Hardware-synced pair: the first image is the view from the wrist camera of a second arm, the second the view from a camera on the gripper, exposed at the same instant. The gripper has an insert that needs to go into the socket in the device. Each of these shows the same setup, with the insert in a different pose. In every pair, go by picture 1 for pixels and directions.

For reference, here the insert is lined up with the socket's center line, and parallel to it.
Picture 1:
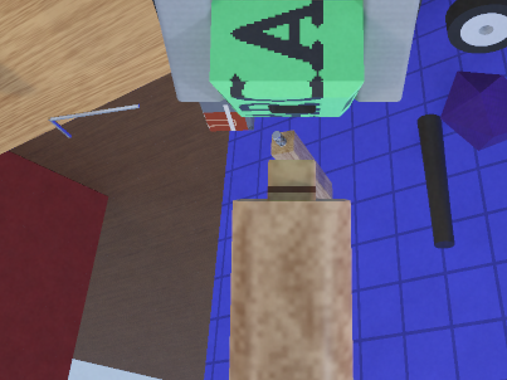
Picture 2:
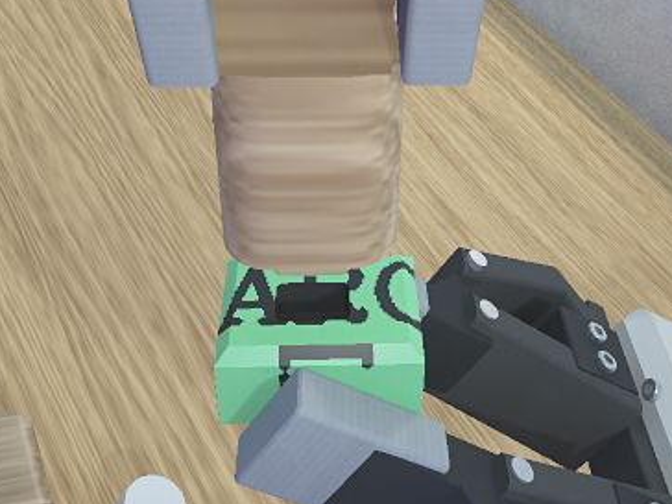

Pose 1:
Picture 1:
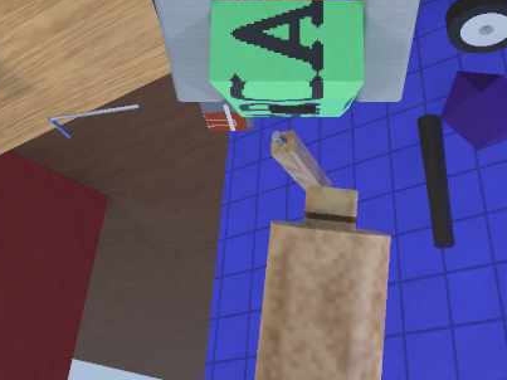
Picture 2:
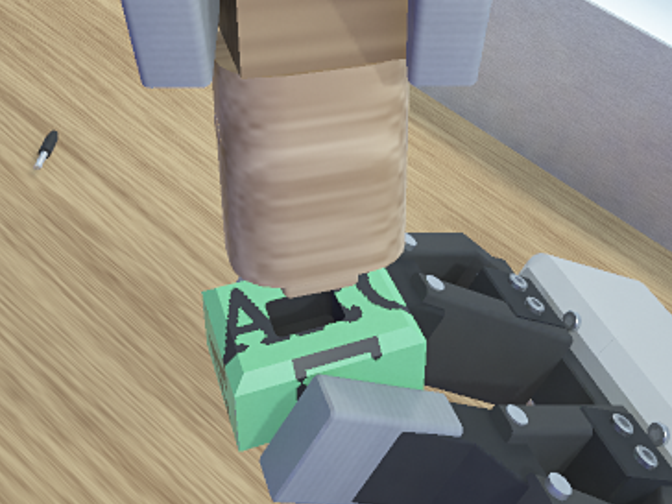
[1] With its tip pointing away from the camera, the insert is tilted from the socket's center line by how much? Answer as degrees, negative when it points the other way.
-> 1
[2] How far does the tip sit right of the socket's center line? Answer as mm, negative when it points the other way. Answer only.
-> 7.3
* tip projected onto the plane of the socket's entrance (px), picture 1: [330, 109]
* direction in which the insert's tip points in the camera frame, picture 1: [0.10, -0.97, 0.20]
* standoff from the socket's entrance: 14.7 mm
